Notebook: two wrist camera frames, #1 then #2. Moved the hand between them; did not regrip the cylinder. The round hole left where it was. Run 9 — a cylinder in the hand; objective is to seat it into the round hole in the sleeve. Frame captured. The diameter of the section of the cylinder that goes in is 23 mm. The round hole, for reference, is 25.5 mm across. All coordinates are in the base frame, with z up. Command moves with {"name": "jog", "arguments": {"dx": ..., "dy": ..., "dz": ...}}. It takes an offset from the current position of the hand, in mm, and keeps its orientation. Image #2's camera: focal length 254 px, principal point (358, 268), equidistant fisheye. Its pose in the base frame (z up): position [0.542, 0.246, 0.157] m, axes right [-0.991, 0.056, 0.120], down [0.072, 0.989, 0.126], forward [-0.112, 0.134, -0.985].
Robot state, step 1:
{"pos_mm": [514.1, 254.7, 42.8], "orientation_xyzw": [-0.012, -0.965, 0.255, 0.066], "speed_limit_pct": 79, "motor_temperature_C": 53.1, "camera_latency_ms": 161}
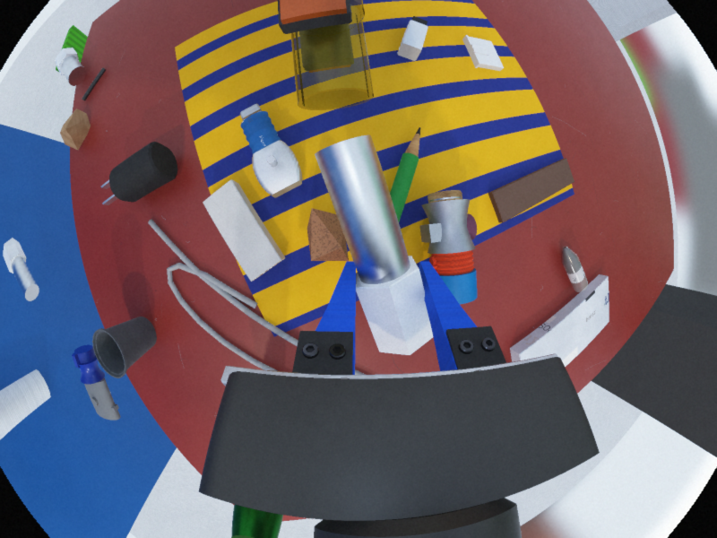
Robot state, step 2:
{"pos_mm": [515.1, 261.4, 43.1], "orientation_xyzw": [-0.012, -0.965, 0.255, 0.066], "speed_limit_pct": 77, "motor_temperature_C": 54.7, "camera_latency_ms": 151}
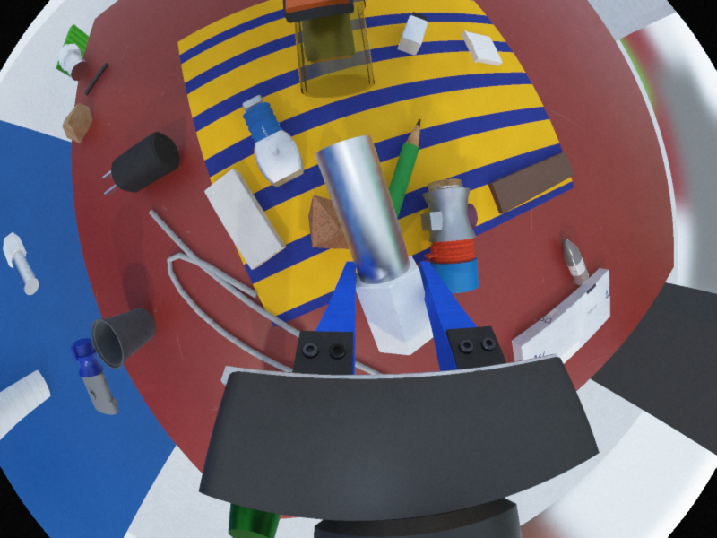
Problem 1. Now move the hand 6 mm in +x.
{"name": "jog", "arguments": {"dx": 6.0, "dy": 0.0, "dz": 0.0}}
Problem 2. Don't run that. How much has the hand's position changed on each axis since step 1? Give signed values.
[1.0, 6.7, 0.3]
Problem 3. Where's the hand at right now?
[515.1, 261.4, 43.1]
